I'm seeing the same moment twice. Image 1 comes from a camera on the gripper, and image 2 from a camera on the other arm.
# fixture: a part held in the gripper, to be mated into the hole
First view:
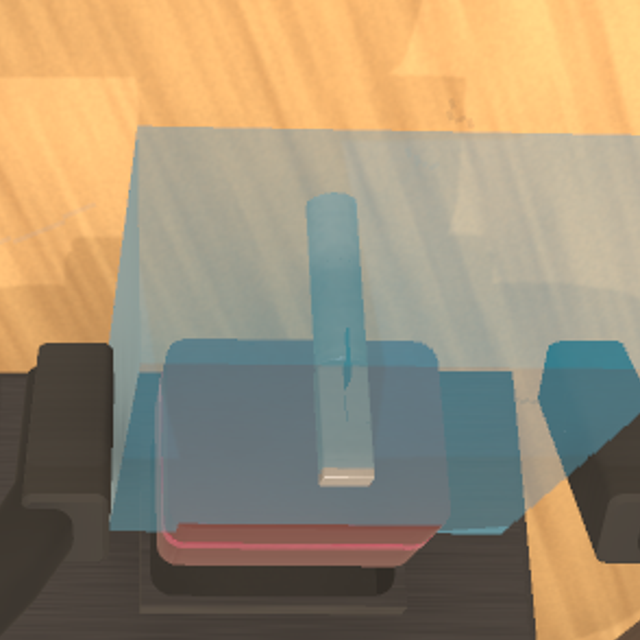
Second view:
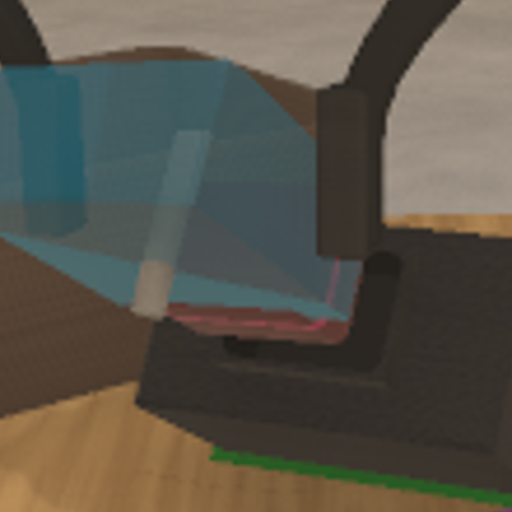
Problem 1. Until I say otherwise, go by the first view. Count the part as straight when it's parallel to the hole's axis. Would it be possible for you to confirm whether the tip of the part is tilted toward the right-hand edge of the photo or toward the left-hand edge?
It is tilted toward the left-hand edge.
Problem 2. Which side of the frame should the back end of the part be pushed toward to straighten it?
Left
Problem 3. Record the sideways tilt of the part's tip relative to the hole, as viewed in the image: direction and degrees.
Left, 4°
